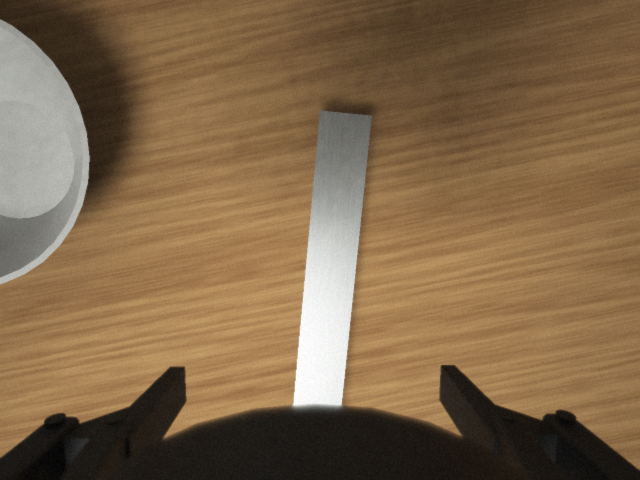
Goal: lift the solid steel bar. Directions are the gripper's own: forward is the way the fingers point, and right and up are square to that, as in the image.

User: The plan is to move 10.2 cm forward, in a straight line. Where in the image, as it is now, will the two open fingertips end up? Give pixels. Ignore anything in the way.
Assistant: (242, 303) and (384, 303)

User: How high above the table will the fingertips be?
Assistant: 2.5 cm

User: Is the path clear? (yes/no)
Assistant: yes

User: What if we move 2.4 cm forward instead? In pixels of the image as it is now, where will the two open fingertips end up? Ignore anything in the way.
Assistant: (205, 355) and (420, 354)

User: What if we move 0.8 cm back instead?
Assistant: (177, 396) and (447, 394)
